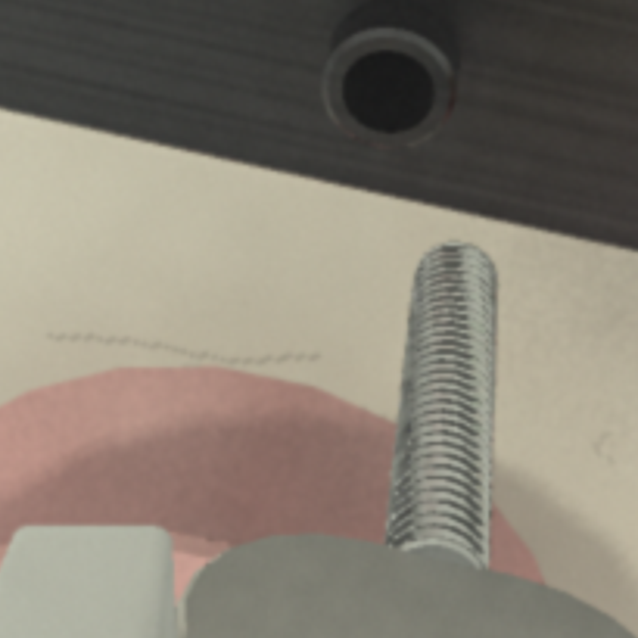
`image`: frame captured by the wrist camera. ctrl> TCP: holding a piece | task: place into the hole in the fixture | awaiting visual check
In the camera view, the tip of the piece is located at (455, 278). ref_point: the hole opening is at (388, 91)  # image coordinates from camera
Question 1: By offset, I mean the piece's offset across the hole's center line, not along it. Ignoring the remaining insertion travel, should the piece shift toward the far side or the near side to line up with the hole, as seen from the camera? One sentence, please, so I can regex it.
It should shift toward the near side.

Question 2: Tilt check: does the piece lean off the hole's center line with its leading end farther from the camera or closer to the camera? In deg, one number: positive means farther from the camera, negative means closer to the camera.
6.0

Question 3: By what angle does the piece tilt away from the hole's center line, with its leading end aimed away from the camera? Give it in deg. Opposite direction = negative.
6.0

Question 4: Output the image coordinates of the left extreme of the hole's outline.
(341, 85)

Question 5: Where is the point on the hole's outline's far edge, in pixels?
(383, 132)

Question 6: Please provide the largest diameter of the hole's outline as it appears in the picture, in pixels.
94 px

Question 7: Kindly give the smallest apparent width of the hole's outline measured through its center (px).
83 px

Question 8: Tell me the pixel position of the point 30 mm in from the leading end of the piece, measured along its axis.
(434, 576)

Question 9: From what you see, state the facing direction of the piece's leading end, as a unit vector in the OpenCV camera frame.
[0.08, -0.28, 0.96]

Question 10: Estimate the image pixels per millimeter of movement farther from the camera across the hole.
14.5

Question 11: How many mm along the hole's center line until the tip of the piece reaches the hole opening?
11.8 mm

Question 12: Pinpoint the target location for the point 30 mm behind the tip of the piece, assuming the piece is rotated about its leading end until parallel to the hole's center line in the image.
(421, 634)

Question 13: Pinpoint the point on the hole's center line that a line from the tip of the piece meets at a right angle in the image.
(371, 189)

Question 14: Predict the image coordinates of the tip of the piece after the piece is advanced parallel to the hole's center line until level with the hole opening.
(465, 175)
